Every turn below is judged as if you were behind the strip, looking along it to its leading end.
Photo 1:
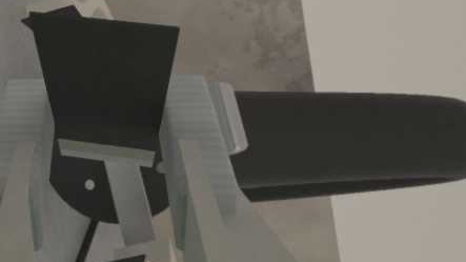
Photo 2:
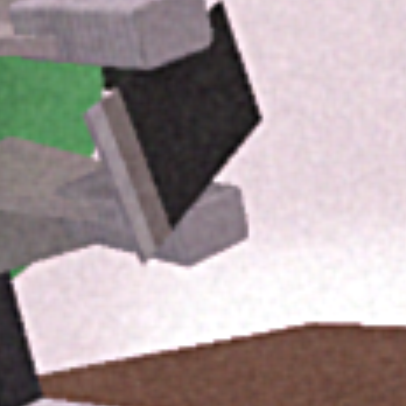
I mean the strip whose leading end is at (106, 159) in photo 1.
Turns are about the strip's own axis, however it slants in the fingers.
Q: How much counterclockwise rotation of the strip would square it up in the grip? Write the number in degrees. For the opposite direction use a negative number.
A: 9
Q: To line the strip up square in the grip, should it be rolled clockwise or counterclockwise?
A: counterclockwise
